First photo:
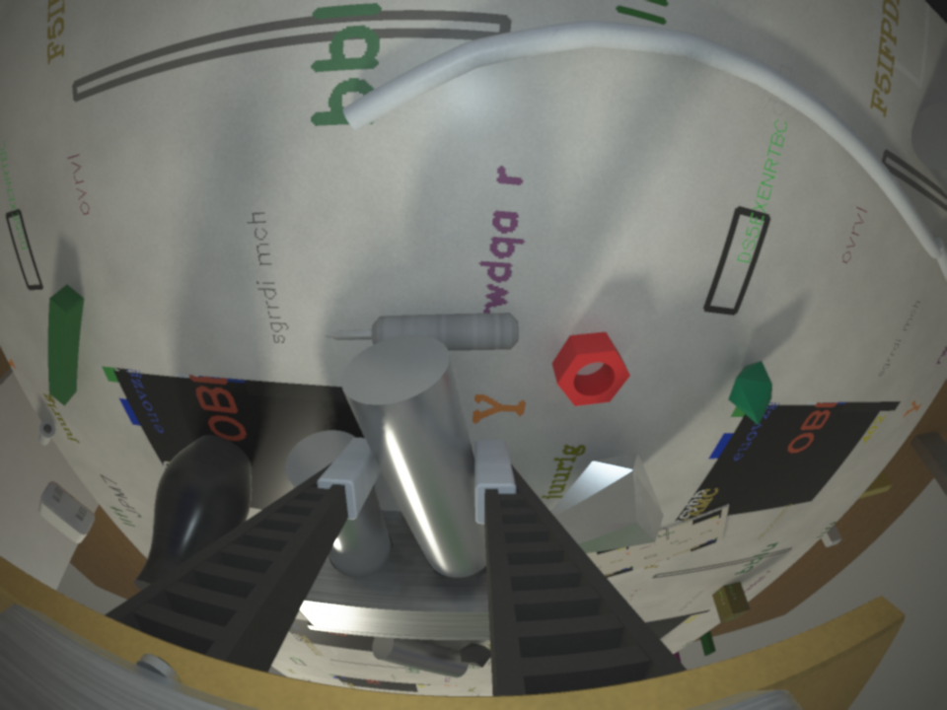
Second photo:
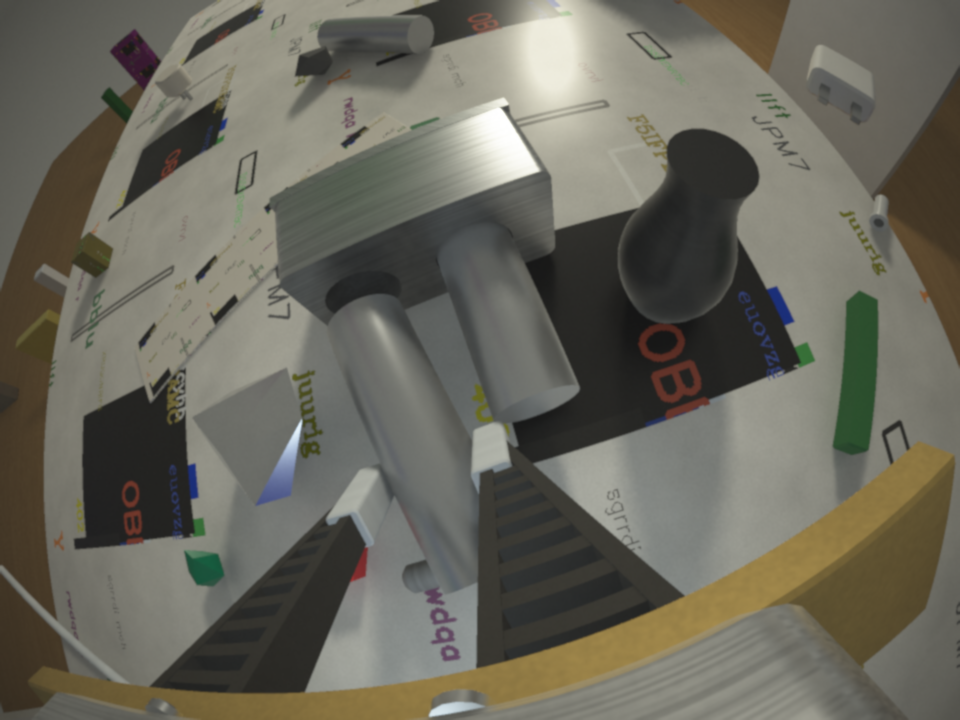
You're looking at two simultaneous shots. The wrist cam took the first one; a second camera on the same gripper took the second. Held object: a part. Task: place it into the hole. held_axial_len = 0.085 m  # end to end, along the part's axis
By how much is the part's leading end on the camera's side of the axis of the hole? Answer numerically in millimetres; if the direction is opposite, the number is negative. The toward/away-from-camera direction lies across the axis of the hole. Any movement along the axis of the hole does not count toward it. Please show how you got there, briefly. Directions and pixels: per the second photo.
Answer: The second photo: tip at (365, 321), hole at (363, 295)
The first photo: tip at (460, 546), hole at (460, 551)
Let g be the gap along the axis, d the offset away from the second photo's camera, and s the offset to the right in the second photo
s ≈ -1.5 mm
In the second photo it looks 8.3 mm out along the axis: 0.83 g + 0.56 d = 8.3
In the first photo it looks 2.1 mm out along the axis: 0.47 g + 0.83 d + 0.31 s = 2.1
Solving: g = 12.8 mm, d = -4.2 mm
Answer: 4.2
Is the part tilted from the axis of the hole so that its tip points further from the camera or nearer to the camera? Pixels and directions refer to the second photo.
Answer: further
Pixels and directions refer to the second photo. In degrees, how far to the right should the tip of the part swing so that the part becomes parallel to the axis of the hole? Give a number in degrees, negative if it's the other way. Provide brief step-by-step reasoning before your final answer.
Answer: Tip at (365, 321)
50 mm back along its center line: (429, 459)
If it were straight, that would be at (403, 470)
The difference has a component of 27.4 px to the right
At about 3.52 px/mm, that's 27.4 / 3.52 = 7.8 mm
Its back end leans asin(7.8 / 50) = 9° that way, so its tip points to the left
Answer: 9
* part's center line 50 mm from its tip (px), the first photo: (428, 463)
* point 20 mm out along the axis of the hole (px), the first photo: (459, 527)
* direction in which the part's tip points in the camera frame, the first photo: [0.16, 0.80, 0.58]
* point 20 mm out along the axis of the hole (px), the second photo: (375, 345)
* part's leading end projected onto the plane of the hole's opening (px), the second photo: (358, 290)
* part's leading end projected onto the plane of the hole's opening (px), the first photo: (460, 561)
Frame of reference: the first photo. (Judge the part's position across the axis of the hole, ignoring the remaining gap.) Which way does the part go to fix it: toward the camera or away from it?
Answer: Away from the camera, 4.3 mm.
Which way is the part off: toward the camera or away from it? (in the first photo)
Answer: Toward the camera, 4.3 mm.
